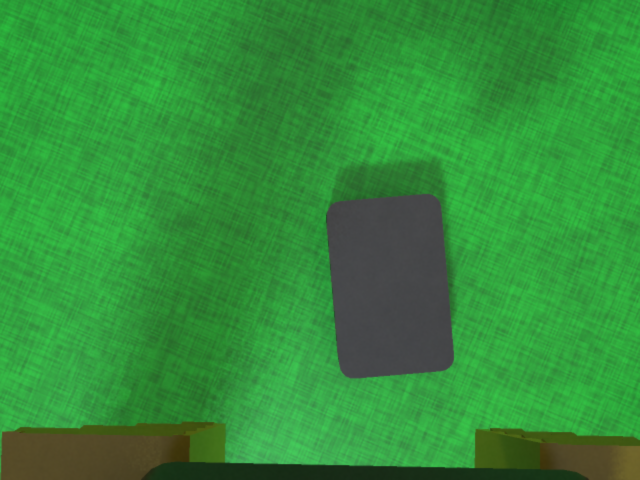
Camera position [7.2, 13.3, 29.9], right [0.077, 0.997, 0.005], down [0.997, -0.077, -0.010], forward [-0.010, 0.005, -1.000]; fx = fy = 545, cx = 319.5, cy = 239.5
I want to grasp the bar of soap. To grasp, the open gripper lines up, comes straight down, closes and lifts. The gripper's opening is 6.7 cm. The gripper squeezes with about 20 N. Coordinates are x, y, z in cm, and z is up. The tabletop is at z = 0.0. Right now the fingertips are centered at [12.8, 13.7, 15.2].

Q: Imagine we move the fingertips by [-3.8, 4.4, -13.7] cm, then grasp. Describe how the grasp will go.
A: A finger hits the bar of soap on the way in.
